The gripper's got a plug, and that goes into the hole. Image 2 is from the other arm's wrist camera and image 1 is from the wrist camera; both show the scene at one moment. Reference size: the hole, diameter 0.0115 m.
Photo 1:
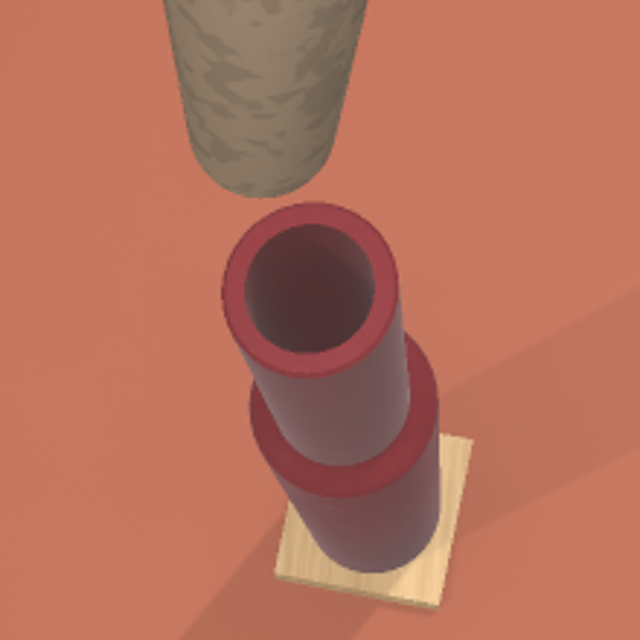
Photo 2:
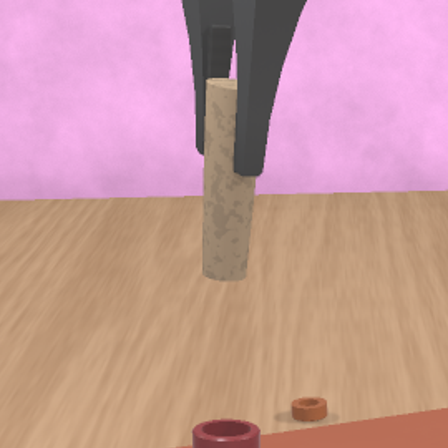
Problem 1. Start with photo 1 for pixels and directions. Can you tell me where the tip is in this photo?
(262, 125)
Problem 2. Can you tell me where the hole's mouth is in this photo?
(309, 288)
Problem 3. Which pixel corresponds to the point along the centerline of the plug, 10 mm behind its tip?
(263, 58)
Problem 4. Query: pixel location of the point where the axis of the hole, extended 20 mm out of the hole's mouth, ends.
(287, 213)
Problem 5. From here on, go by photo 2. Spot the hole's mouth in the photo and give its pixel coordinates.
(226, 428)
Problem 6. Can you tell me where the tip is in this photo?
(224, 274)
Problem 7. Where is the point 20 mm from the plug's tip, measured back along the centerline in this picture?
(229, 188)
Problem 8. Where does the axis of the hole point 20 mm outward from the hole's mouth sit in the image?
(225, 347)
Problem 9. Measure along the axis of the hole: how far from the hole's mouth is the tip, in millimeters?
37.1 mm
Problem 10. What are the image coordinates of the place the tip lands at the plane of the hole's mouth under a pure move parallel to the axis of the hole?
(226, 428)
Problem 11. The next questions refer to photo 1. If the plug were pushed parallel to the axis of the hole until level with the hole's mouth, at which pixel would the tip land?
(309, 288)
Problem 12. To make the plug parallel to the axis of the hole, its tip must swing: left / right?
right
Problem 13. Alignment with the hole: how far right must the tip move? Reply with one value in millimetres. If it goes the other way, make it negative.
0.0
